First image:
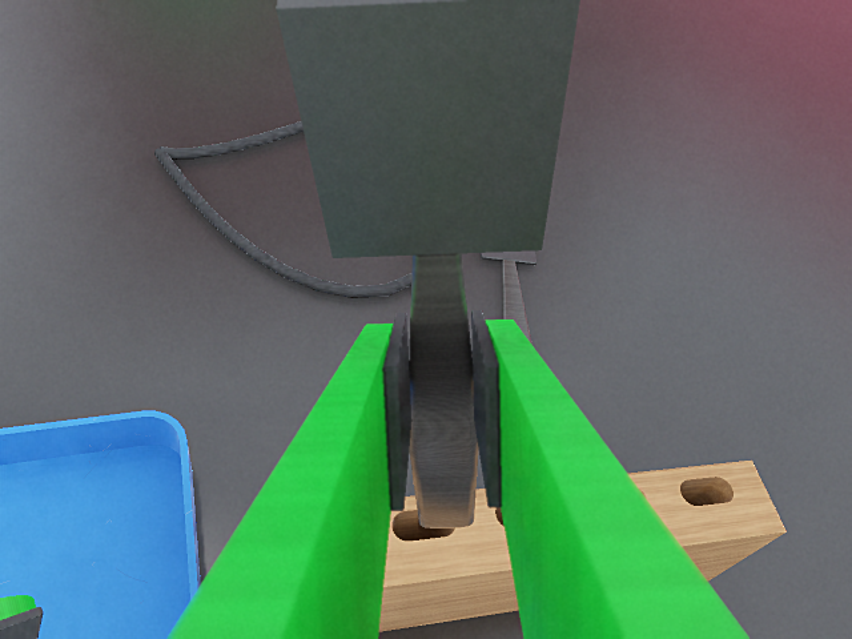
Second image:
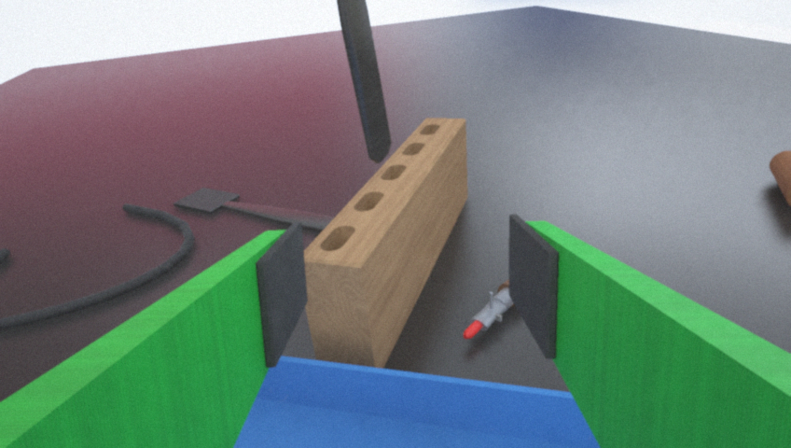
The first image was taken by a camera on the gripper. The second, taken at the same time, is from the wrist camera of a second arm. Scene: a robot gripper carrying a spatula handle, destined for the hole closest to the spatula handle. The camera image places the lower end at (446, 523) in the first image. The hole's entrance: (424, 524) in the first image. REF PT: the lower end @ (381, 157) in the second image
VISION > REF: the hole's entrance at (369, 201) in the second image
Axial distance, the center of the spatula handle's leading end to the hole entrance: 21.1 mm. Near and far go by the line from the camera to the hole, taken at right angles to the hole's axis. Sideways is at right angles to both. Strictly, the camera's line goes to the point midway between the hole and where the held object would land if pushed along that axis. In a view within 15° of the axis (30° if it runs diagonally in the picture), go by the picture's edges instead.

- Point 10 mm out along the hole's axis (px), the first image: (430, 511)
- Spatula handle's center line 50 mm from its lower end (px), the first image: (443, 451)
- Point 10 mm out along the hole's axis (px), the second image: (366, 181)
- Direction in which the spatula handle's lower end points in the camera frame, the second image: [0.15, 0.75, 0.64]
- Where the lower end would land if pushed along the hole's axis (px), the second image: (386, 201)
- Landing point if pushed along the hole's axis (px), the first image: (432, 549)

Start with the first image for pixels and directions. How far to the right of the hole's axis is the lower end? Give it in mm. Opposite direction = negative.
+5.8

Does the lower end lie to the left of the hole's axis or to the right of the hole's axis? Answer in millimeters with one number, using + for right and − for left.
+5.8

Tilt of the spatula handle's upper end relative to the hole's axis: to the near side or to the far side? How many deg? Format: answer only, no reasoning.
Near side, 8.4°

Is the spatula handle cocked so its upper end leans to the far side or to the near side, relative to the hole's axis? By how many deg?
Near side, 8.4°

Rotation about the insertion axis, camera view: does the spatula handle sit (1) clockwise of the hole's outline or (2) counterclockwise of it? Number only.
1

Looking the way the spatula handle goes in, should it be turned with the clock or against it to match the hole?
Against it

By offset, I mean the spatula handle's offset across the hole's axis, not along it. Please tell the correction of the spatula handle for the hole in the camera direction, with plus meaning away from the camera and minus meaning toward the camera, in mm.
+5.8 mm

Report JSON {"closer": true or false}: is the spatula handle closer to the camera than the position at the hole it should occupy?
{"closer": true}

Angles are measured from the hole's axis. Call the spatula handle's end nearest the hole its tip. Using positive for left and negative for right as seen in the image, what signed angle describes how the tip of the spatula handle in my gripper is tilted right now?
-9.8°

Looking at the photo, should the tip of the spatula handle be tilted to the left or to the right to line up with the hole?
To the left.

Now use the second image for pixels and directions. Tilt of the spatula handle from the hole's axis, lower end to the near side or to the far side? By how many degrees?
Far side, 12.1°

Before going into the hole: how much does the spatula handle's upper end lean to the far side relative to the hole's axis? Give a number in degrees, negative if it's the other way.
-12.1

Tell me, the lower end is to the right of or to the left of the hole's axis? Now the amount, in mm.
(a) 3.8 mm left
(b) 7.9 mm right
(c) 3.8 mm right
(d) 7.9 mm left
b

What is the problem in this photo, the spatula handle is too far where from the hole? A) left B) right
B
